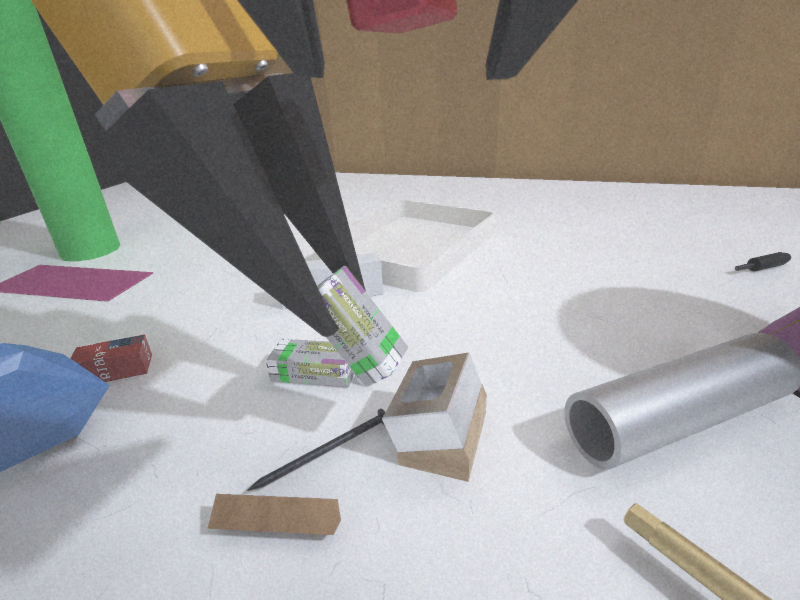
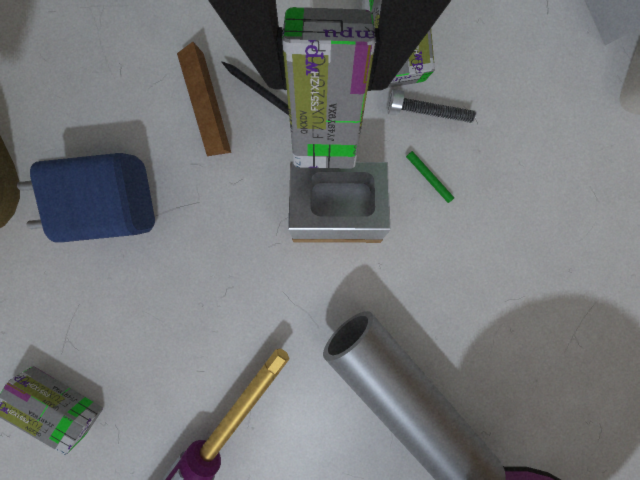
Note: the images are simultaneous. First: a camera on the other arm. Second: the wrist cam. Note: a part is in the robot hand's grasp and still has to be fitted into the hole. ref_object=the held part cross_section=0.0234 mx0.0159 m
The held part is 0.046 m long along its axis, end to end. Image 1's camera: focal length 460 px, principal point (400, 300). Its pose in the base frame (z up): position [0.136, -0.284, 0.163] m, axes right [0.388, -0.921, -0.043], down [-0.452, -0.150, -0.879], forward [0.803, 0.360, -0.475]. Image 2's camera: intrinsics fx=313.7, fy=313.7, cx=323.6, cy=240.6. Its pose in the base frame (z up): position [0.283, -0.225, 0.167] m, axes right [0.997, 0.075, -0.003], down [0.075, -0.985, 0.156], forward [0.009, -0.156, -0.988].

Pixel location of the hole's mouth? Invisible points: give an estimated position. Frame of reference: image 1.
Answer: (427, 381)
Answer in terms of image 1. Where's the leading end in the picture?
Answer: (388, 366)
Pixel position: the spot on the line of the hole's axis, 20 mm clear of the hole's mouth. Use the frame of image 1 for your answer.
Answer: (411, 344)
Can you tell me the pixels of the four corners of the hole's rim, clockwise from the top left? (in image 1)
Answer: (417, 366), (455, 360), (440, 398), (398, 403)
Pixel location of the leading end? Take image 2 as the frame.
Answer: (324, 152)
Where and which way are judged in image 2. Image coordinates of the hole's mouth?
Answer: (342, 193)
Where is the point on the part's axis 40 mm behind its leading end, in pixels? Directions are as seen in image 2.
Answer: (328, 48)
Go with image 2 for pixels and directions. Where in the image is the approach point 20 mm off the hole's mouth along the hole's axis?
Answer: (345, 174)
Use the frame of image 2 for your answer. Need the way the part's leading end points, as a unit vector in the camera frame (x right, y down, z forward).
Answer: [-0.02, 0.47, 0.88]
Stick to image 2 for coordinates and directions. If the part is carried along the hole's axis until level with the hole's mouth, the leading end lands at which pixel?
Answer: (324, 170)
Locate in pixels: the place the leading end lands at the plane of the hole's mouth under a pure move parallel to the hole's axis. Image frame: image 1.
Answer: (401, 394)
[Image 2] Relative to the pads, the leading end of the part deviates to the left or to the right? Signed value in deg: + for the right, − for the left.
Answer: -1
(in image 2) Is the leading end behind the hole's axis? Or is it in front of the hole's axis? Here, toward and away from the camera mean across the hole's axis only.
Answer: Behind
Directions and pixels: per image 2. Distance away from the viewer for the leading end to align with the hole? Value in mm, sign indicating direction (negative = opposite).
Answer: -10.3
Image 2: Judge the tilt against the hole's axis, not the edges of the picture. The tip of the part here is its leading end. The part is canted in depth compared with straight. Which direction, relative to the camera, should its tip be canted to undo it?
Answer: Away from the camera
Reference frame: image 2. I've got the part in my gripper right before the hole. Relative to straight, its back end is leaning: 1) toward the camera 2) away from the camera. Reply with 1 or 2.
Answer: 2
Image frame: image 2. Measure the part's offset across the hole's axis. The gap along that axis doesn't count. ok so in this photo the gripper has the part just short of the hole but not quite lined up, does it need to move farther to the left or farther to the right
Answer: farther to the right
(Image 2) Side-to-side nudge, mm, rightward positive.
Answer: 8.6 mm
